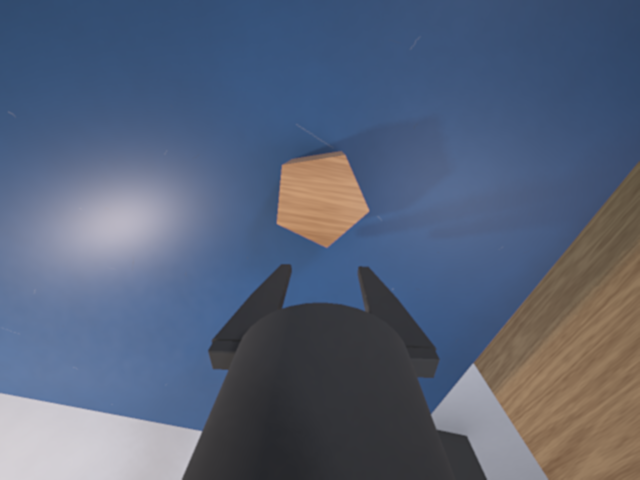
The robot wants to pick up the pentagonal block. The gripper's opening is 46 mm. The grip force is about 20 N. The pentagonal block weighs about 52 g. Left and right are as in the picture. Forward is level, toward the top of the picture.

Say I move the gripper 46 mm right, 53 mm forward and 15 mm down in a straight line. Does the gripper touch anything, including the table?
Yes.
